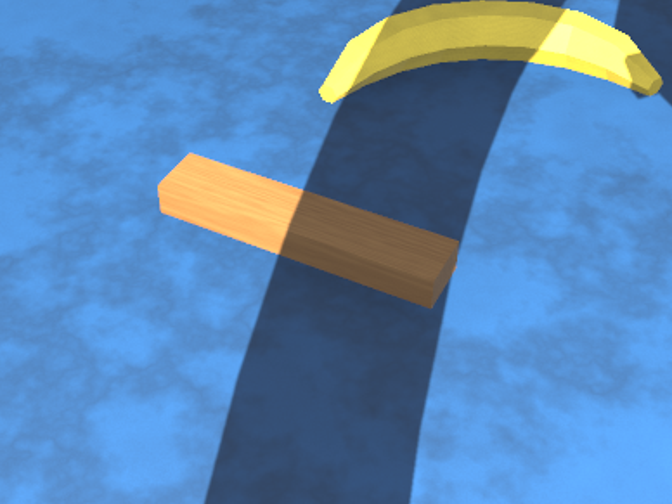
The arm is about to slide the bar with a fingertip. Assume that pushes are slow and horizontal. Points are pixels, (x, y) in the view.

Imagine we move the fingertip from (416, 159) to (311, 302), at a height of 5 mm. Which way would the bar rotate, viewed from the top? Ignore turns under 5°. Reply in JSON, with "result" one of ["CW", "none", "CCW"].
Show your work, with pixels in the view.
In the view, it goes mostly down.
The center of mass is at (302, 226).
The push's line passes right of the center of mass.
Pushing down, right of the center of mass, turns it clockwise.
Answer: {"result": "CW"}
